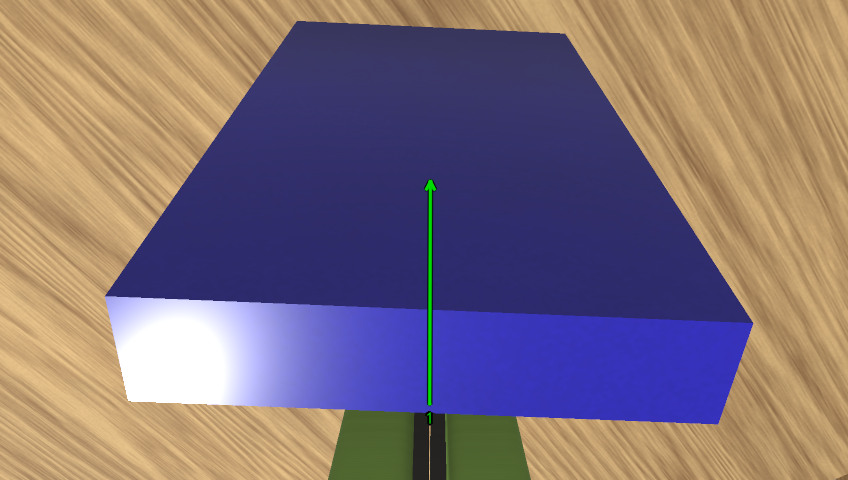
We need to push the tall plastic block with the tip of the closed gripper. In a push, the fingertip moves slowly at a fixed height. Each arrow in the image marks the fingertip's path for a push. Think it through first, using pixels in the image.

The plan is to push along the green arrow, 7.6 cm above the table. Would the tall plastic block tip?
Center of mass: (429, 147)
Path: (429, 404) to (430, 181)
The push is 7.6 cm up, and the edge of the base is 0.6 cm past the center of mass.
Tipping takes table friction over about 0.1, and most tables have more.
Answer: Yes
